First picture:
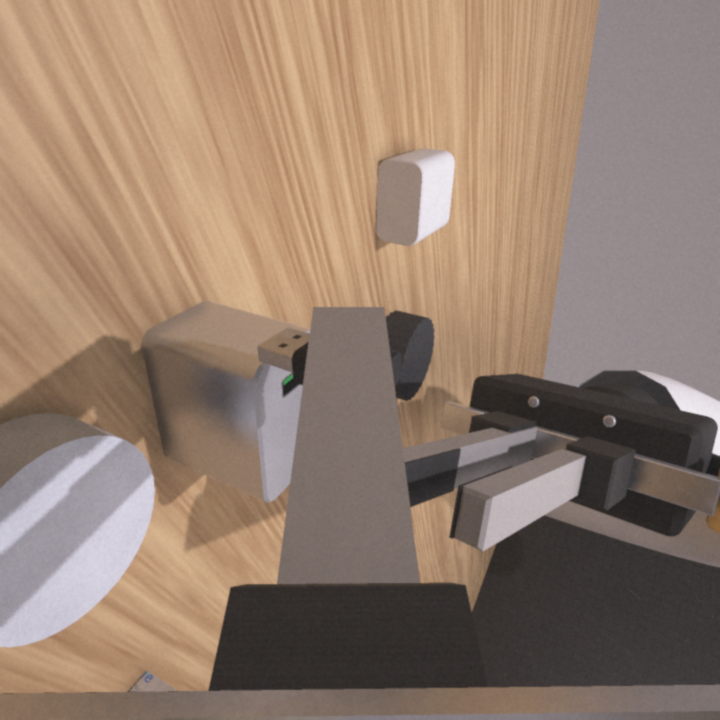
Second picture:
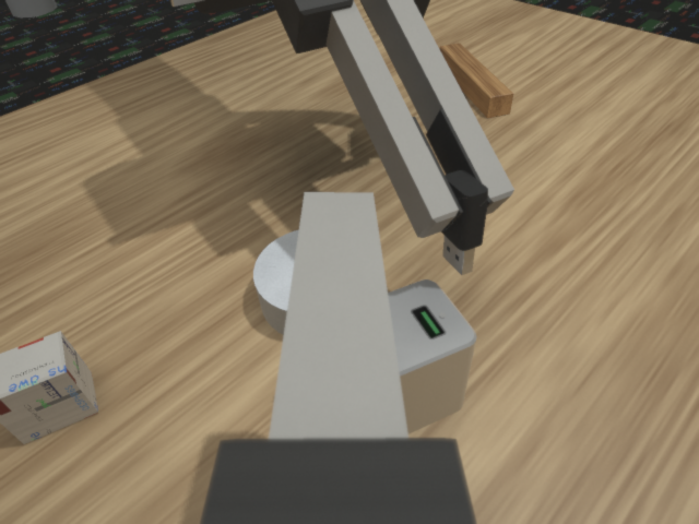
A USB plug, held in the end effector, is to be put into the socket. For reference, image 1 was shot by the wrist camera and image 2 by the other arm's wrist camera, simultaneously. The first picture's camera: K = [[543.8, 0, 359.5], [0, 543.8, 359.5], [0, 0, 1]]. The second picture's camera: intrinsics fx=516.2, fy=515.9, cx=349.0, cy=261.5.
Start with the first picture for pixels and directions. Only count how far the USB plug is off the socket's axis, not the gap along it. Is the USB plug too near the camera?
Yes

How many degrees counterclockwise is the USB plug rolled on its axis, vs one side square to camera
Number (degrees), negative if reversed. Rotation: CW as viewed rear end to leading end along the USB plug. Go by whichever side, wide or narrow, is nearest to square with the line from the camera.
+35.8

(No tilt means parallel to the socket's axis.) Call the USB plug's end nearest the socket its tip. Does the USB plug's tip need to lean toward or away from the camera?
It needs to lean toward the camera.

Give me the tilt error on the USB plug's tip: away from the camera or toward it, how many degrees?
Away from the camera, 4.8°

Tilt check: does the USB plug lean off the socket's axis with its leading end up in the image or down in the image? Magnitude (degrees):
1.1° up

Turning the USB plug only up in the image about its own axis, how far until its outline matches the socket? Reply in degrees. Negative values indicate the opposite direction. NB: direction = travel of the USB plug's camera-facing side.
+0.9

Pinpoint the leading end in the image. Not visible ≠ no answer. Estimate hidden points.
[273, 343]

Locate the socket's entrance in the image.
[295, 379]

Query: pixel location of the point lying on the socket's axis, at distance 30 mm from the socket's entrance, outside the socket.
[386, 408]

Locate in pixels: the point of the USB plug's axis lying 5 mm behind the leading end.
[288, 348]

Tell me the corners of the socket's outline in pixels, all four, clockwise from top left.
[282, 381], [307, 362], [307, 376], [283, 396]

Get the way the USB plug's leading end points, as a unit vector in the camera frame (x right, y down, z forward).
[-0.84, -0.26, 0.48]

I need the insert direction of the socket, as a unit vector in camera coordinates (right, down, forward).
[-0.88, -0.25, 0.41]

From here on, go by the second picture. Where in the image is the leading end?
[457, 264]

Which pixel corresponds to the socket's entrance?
[427, 321]

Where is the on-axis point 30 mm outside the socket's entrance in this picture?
[433, 256]

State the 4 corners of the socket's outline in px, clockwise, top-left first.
[411, 311], [425, 305], [445, 333], [430, 338]

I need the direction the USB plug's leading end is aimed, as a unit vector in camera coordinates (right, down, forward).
[0.05, 0.76, 0.65]

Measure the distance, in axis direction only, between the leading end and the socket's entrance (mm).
4.4

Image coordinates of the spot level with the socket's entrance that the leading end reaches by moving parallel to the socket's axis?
[455, 272]

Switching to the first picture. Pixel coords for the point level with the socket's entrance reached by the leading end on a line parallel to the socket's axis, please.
[259, 339]
